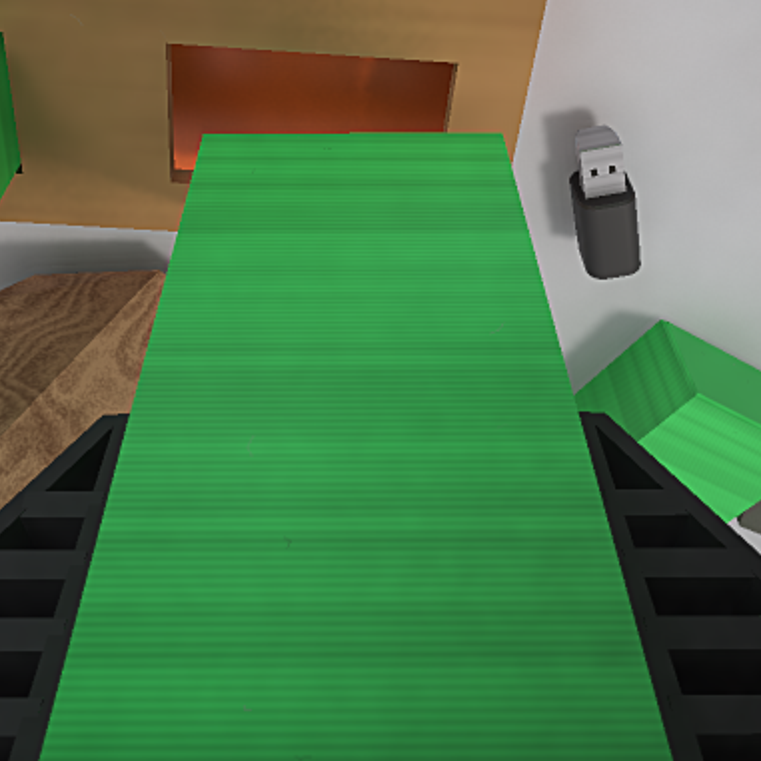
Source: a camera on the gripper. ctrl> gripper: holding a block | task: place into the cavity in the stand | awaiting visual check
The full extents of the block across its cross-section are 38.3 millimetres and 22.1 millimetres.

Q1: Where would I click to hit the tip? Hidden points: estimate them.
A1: [353, 196]

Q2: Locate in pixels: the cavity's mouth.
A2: [308, 125]

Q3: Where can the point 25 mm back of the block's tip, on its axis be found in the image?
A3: [353, 339]

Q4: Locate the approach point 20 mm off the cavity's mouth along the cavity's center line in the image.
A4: [301, 216]

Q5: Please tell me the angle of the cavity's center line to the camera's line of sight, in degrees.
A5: 33.8

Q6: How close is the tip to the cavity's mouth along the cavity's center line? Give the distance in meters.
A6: 0.0098 m

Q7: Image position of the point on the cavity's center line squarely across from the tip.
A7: [305, 166]

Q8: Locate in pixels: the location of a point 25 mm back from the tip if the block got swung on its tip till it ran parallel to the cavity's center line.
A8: [353, 339]

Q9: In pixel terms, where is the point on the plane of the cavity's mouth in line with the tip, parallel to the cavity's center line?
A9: [352, 154]

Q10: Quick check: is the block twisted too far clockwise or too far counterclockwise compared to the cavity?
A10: counterclockwise

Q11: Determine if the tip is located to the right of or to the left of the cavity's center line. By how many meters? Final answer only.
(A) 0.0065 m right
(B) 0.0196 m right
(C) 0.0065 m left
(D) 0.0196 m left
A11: A

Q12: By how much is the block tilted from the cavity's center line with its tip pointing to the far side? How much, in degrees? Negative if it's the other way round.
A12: 0.0

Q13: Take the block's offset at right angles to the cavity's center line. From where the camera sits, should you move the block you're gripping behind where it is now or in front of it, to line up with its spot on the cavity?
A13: In front

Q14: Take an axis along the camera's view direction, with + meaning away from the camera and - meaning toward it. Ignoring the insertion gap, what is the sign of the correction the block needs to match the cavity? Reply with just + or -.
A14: -

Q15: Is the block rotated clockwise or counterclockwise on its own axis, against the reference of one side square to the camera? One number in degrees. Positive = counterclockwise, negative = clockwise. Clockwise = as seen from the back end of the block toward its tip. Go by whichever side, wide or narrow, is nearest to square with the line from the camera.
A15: 0.0

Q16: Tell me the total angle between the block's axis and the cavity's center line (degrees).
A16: 0.0
